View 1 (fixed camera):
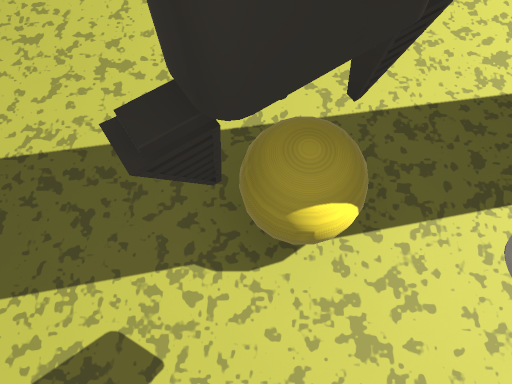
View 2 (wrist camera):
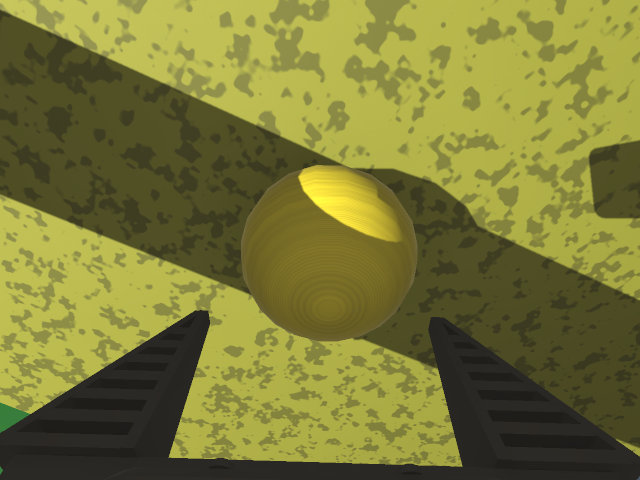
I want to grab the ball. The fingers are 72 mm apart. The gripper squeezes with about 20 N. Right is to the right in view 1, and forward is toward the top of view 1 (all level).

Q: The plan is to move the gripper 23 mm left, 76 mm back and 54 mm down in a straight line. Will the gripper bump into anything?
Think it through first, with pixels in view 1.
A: Path of the gripper's tip: [287, 135] to [237, 329]
Height above the table: 44 mm to -10 mm
After 18 mm, a finger hits the ball at [344, 138].
Answer: Yes
